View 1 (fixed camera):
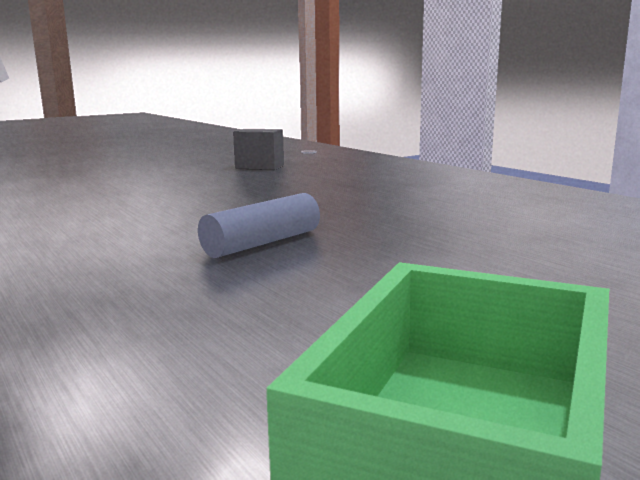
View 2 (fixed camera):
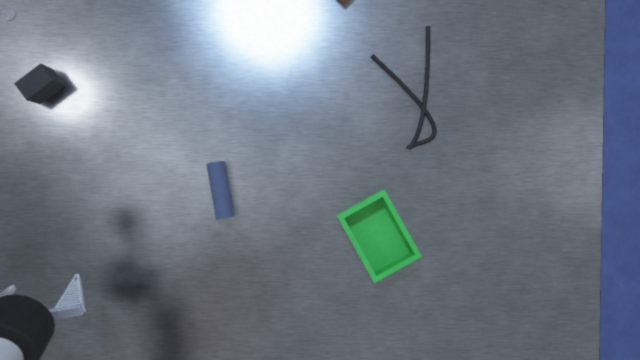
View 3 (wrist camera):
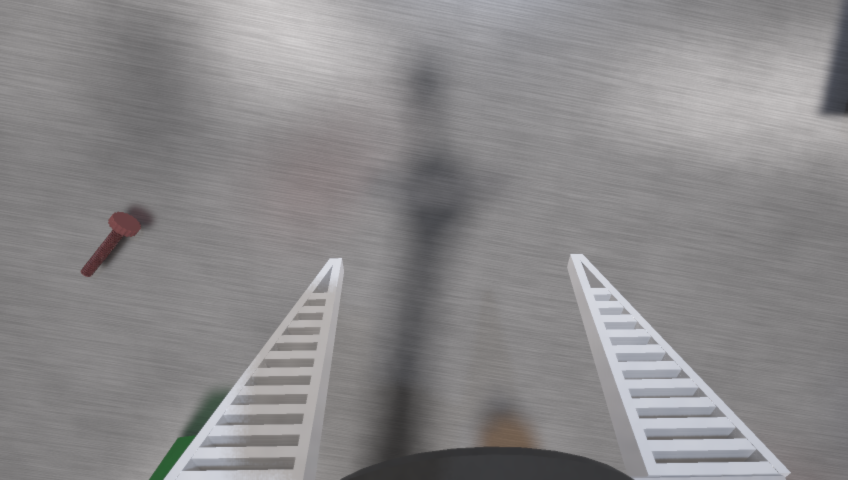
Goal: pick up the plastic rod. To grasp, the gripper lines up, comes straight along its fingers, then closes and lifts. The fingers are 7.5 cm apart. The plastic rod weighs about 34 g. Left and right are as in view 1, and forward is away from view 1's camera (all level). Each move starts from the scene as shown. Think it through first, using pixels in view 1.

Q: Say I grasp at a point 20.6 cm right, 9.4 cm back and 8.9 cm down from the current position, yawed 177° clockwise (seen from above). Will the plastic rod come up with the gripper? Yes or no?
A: Open fingertips: [223, 219] and [308, 239]
Their height above the table: 0.9 cm
Way in: clear.
The fingers overlap it by 1.9 cm from their tips.
Width at the pads: 2.5 cm
Once gripped, the pads press on it head-on.
Weight: about 34 g
Center of mass: [261, 223]
The pads can hold that.
Answer: Yes

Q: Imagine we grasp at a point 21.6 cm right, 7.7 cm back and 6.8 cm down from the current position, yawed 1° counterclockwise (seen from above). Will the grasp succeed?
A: Open fingertips: [242, 183] and [323, 198]
Their height above the table: 3.0 cm
Way in: clear.
Between the pads: nothing. They close 0.3 cm short of it.
Answer: No.
